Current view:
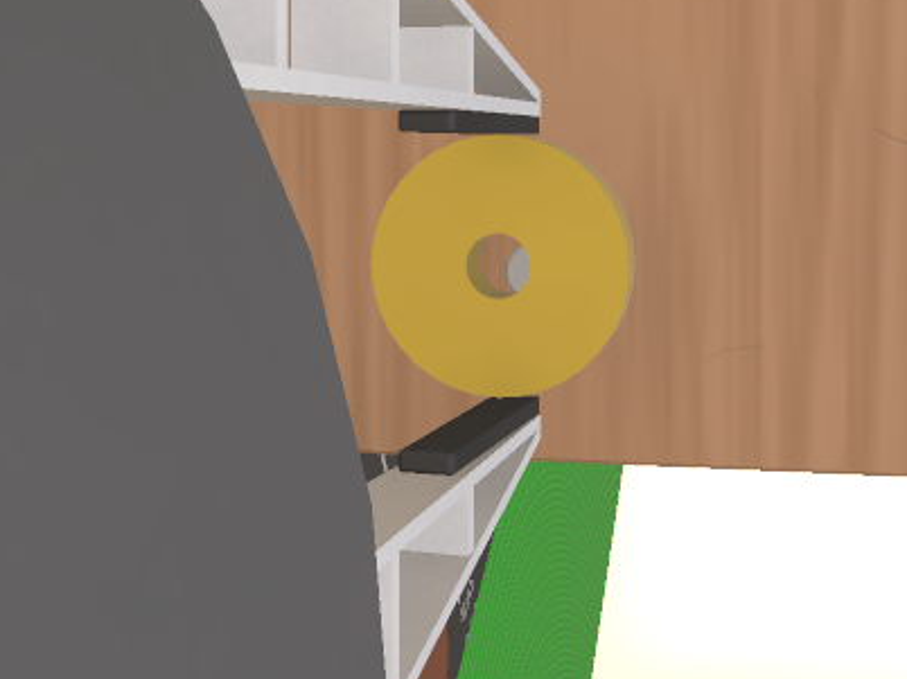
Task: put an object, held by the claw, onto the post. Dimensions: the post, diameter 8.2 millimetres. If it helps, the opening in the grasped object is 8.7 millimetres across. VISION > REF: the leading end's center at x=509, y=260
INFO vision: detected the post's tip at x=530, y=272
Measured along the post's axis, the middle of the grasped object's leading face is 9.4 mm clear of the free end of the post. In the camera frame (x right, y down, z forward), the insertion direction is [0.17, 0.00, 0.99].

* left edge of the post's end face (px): x=507, y=272
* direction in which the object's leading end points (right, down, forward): [0.16, 0.00, 0.99]
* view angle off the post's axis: 13°
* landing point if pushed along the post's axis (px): x=523, y=254
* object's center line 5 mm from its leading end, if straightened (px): x=502, y=264
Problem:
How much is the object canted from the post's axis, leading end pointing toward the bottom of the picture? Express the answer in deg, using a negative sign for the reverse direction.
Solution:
0
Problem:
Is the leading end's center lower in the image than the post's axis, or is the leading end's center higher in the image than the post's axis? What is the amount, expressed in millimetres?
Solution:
3 mm higher
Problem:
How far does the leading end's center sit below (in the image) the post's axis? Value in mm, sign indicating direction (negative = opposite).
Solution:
-3
